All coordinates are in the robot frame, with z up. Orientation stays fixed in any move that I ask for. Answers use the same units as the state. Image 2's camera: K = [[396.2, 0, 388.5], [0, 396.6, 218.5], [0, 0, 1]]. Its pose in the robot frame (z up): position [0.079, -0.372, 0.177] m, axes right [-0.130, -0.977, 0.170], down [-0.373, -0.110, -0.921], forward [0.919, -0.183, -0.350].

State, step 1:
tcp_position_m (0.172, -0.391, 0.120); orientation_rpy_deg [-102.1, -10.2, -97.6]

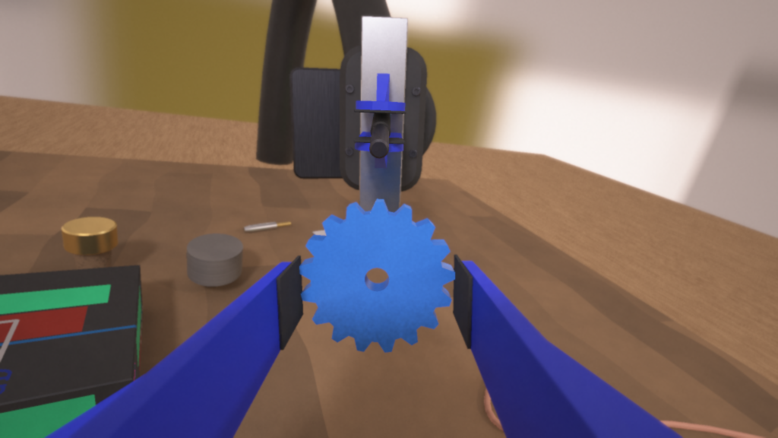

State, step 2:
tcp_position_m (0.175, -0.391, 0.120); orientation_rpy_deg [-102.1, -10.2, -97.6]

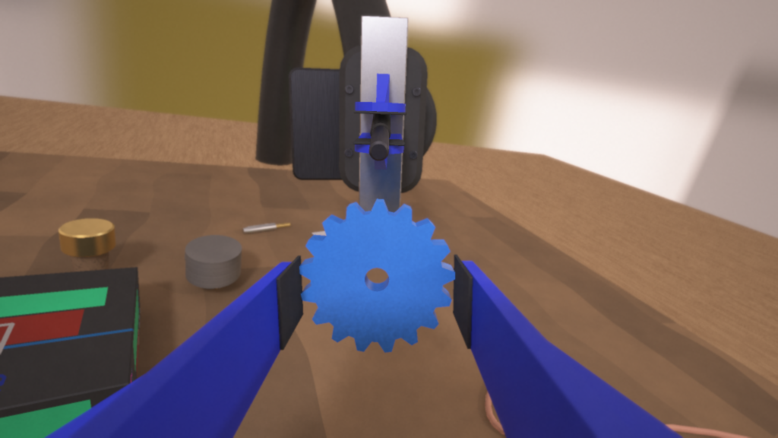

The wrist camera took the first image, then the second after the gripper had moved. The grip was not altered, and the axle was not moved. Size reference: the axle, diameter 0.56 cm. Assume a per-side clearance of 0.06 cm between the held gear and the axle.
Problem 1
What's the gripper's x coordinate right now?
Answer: 0.175
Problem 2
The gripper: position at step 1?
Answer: (0.172, -0.391, 0.120)
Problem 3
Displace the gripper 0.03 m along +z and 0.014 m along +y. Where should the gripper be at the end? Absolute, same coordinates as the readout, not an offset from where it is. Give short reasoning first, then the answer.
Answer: Now at (0.175, -0.391, 0.120)
Move by (0.000, 0.014, 0.030)
x: 0.175 + 0.000 = 0.175
y: -0.391 + 0.014 = -0.377
z: 0.120 + 0.030 = 0.150
So: (0.175, -0.377, 0.150)
